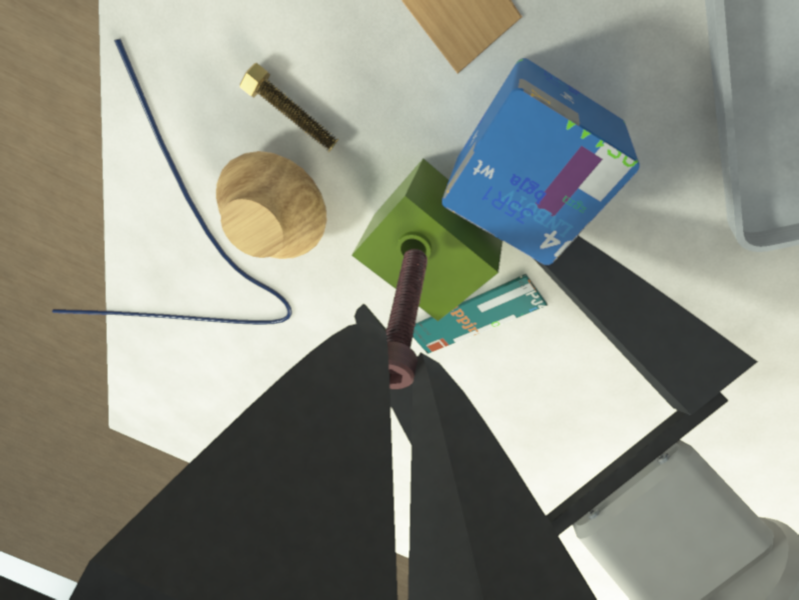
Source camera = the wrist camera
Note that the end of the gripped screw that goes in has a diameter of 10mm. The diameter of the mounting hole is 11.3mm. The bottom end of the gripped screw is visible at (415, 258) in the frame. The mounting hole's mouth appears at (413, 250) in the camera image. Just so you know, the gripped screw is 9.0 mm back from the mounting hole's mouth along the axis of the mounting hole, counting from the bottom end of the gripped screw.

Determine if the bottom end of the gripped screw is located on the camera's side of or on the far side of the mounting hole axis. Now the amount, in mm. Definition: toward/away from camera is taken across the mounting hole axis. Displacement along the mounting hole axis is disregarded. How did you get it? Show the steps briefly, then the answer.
Tip at (415, 258), mounting hole at (413, 250)
Gap along the axis ≈ 9.0 mm
Pushed straight in, it lands at (420, 246)
Its miss has a component of 6.1 px towards the camera
Scale that way ≈ 1.99 px/mm
Offset = 6.1 / 1.99 = 3.1 mm
=> 3.1 mm to the camera's side
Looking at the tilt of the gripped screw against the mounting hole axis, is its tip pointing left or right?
left
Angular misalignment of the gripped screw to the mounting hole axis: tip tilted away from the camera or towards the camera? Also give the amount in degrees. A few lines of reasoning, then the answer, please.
If it were straight, the gripped screw would be seen about 36° from end-on
It's seen about 42° from end-on
Its rear end leans 42 - 36 = 6° away from the camera, so its tip points towards the camera
=> 6 deg towards
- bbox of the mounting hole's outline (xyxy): [400, 238, 426, 261]
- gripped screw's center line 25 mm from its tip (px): (406, 302)
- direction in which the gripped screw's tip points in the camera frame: [0.16, -0.72, 0.68]
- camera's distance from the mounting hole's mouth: 20.8 cm
